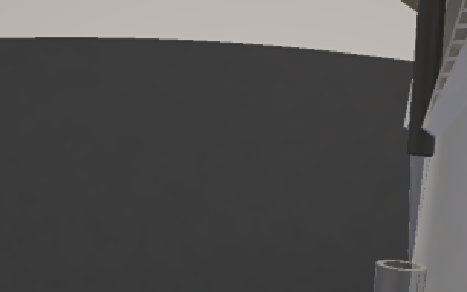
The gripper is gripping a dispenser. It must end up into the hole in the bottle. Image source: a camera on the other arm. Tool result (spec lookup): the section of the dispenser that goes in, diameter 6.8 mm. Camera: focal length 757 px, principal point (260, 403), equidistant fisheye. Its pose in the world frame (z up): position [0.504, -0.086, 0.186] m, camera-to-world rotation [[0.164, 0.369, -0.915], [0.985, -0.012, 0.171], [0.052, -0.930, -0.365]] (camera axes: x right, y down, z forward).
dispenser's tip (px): (409, 265)
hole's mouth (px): (401, 265)
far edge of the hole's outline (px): (401, 262)
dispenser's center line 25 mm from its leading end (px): (416, 196)
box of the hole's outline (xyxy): [383, 261, 419, 269]
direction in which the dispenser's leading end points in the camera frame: [-0.06, 0.93, 0.36]
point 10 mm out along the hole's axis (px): (404, 237)
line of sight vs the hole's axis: 80°
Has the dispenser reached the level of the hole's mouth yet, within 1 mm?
yes
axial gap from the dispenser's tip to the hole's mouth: 0.2 mm
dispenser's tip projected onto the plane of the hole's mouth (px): (409, 265)
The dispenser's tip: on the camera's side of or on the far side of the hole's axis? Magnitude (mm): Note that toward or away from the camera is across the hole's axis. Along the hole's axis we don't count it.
Unclear from this view: somewhere between 5.0 mm to the camera's side and 9.0 mm to the far side. I'd look again from closer, or from another side.
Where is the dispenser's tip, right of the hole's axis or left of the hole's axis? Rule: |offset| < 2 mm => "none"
right
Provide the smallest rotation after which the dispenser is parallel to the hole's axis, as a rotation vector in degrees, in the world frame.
[0, 0, 0]
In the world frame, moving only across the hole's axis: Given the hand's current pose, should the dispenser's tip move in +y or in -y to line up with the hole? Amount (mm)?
3.3 mm -y
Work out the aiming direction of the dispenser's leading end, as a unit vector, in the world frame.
[0.00, 0.00, -1.00]
